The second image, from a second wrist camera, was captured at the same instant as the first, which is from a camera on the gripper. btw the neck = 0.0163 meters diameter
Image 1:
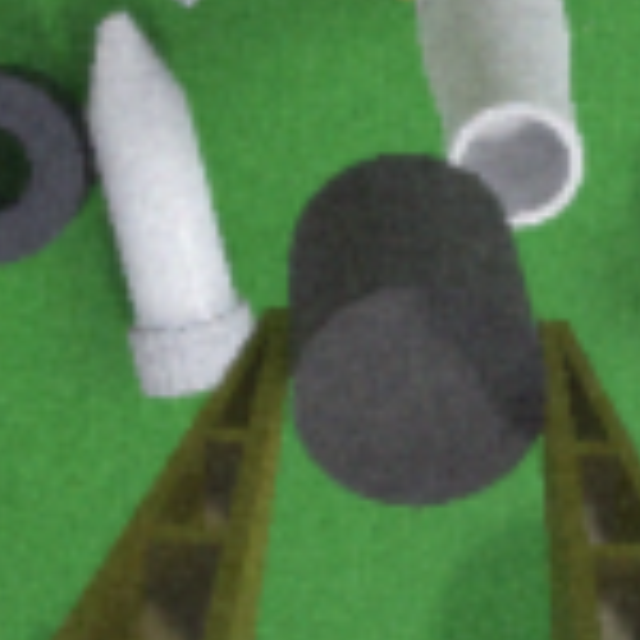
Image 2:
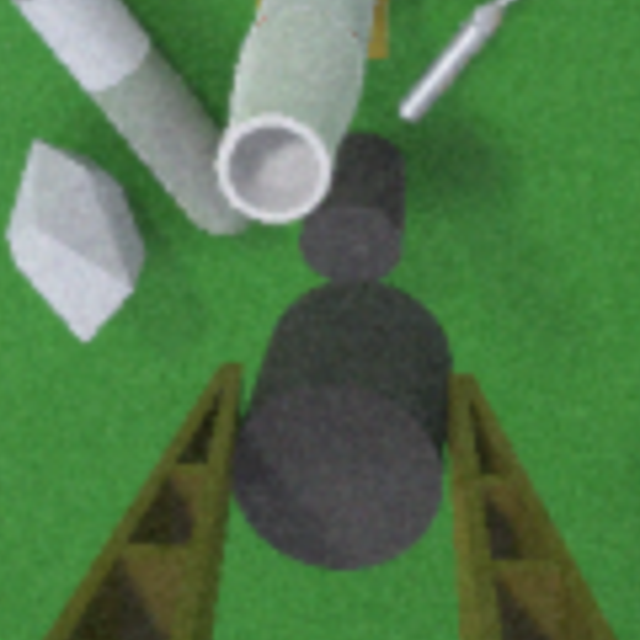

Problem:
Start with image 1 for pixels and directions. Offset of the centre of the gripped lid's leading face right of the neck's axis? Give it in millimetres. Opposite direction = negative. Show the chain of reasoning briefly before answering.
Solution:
Leading end at (402, 253), neck at (515, 166)
Gap along the axis ≈ 40.5 mm
Pushed straight on, it lands at (396, 97)
Its miss has a component of 111.3 px left
Scale that way ≈ 8.38 px/mm
Offset = 111.3 / 8.38 = 13.3 mm
Final answer: -13.3
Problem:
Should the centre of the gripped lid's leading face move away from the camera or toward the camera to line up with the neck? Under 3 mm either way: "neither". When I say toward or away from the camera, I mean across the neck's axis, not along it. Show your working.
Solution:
Image 1: leading end at (402, 253), neck at (515, 166)
Image 2: leading end at (359, 362), neck at (273, 169)
Let g be the gap along the axis, d the offset away from image 1's camera, and s the offset to the right in image 1
s ≈ -13.3 mm
In image 1 it looks 6.7 mm out along the axis: 0.42 g + 0.9 d + 0.06 s = 6.7
In image 2 it looks 19.6 mm out along the axis: 0.37 g - 0.86 d + 0.34 s = 19.6
Solving: g = 40.6 mm, d = -10.6 mm
Final answer: away
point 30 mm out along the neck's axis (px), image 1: (535, 284)
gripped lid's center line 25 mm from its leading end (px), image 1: (418, 386)
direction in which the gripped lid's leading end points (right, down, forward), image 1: [-0.05, -0.41, 0.91]
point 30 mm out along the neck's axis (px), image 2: (249, 255)
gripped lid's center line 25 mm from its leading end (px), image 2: (338, 469)
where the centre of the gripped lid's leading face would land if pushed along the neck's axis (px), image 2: (374, 231)
